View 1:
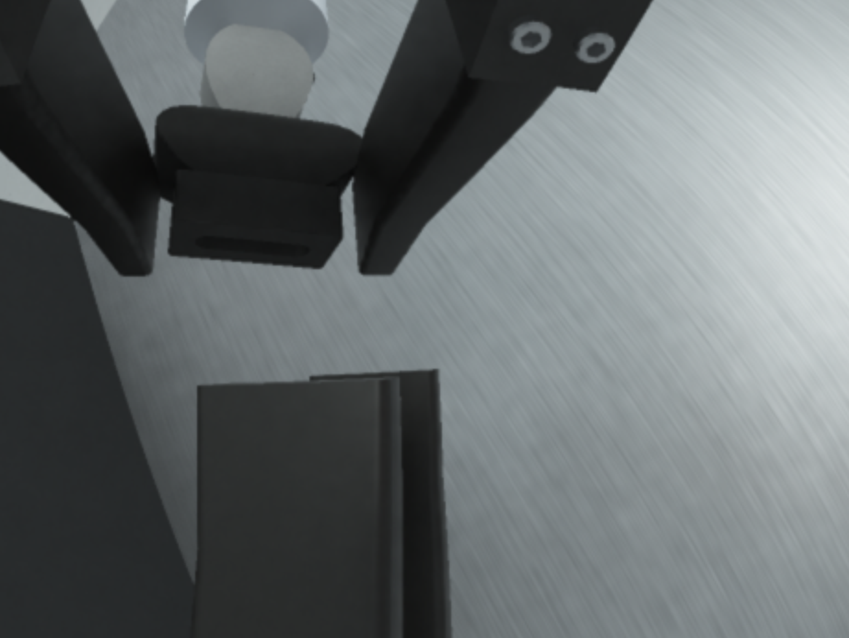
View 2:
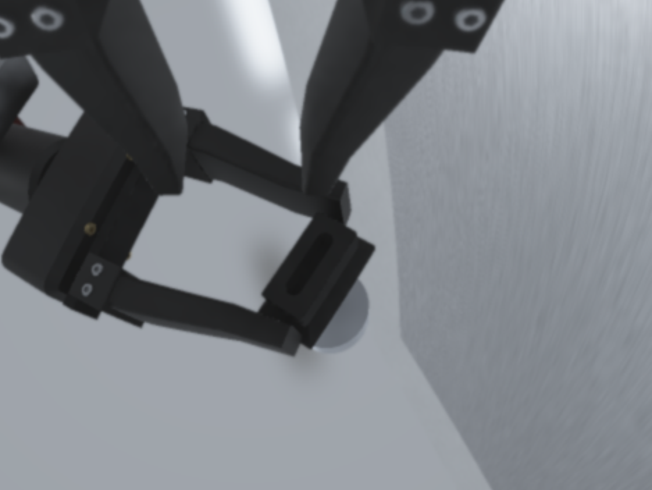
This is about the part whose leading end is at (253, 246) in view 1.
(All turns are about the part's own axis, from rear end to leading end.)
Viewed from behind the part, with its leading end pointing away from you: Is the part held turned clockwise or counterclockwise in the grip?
counterclockwise

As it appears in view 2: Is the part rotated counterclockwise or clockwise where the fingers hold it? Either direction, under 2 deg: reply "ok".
clockwise
